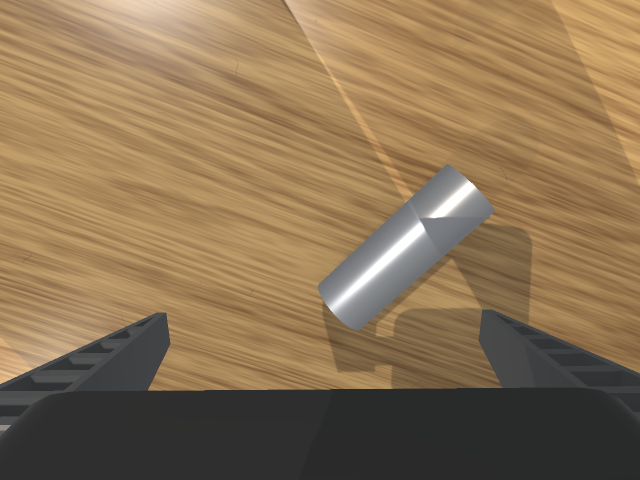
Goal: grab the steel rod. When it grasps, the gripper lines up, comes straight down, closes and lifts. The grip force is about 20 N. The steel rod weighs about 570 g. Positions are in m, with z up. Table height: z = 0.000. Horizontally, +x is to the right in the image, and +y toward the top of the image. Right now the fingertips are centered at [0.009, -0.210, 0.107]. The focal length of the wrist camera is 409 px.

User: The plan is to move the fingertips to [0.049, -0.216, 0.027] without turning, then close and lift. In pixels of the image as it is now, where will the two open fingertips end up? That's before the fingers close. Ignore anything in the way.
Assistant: [312, 255] and [502, 253]

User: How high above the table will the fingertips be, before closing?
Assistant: 0.027 m

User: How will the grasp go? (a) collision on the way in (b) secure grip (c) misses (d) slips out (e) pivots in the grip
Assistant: d

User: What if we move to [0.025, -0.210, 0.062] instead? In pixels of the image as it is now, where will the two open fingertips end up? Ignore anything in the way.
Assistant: [249, 271] and [480, 269]

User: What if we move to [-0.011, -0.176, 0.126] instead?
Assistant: [32, 237] and [443, 233]

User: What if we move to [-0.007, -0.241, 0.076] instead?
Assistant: [165, 357] and [401, 355]

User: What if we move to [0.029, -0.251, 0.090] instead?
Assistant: [254, 403] and [508, 401]
